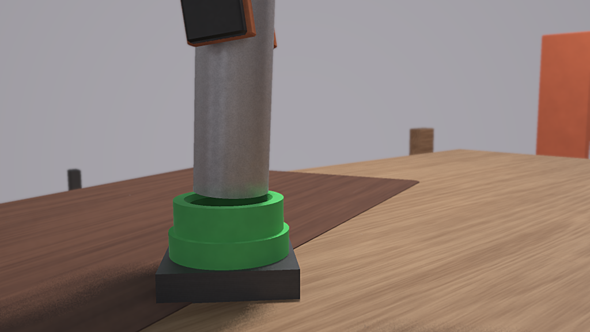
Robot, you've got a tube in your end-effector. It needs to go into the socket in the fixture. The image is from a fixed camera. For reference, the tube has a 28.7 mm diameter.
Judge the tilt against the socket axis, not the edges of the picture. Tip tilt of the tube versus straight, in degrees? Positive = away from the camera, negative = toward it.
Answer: +2°
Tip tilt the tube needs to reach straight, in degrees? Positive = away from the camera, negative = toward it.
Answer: -2°
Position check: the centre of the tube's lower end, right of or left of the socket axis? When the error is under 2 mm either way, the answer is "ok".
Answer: ok
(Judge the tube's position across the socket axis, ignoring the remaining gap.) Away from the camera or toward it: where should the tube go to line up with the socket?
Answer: Toward it
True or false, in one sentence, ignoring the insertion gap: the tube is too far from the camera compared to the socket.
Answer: True, it is too far from the camera.
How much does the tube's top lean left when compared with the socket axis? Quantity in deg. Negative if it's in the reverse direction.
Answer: -2
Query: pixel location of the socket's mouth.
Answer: [228, 197]
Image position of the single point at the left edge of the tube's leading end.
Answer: [193, 189]
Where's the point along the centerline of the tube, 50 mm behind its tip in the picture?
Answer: [234, 57]
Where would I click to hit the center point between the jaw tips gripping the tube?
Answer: [236, 46]
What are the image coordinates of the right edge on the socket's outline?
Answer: [267, 196]
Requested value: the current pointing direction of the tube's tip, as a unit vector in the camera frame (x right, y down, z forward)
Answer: [-0.04, 0.99, 0.16]
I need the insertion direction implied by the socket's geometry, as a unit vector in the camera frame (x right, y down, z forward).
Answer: [0.00, 0.99, 0.13]
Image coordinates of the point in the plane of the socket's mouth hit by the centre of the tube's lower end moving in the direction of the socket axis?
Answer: [231, 195]
